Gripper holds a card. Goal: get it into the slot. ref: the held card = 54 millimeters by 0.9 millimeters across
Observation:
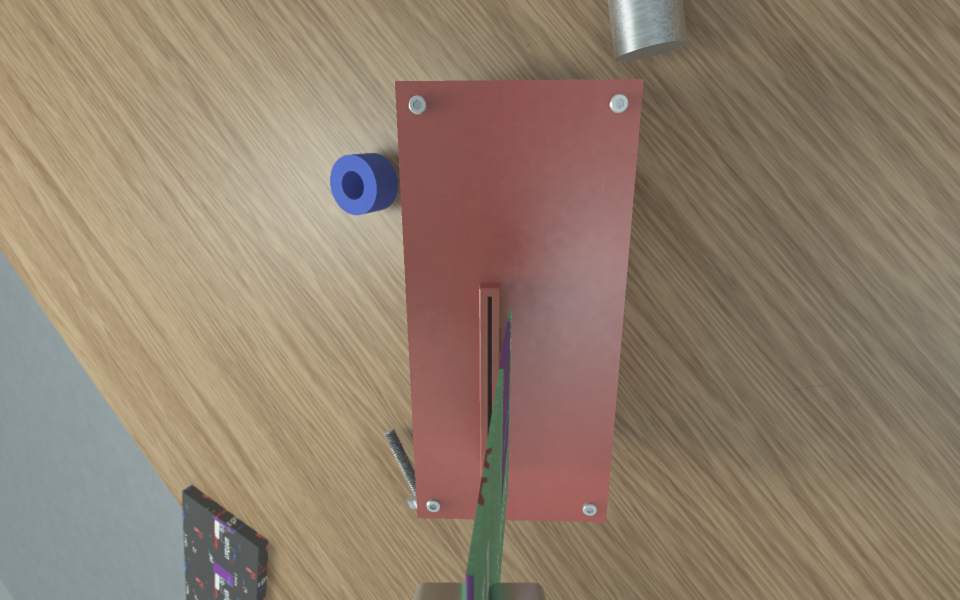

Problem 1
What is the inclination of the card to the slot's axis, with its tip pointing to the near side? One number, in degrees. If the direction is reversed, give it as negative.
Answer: 0.3

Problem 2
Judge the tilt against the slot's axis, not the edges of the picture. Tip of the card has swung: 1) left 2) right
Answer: 2

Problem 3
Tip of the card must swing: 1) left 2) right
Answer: 1

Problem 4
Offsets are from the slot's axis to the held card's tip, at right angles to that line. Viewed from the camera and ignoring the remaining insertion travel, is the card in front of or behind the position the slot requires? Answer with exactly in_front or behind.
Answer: behind

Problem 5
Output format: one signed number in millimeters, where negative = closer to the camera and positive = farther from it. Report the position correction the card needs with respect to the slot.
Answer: -3.2

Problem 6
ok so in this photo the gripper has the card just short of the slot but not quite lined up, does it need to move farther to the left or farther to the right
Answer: farther to the left

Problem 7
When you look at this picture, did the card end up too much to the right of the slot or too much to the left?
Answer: right

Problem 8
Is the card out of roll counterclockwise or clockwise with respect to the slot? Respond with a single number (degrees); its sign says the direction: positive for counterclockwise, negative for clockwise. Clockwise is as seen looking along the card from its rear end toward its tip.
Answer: -0.3
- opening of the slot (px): (489, 388)
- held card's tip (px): (508, 402)
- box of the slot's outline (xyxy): [487, 300, 492, 468]
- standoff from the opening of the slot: 1.7 mm
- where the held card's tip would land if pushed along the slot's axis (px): (508, 399)
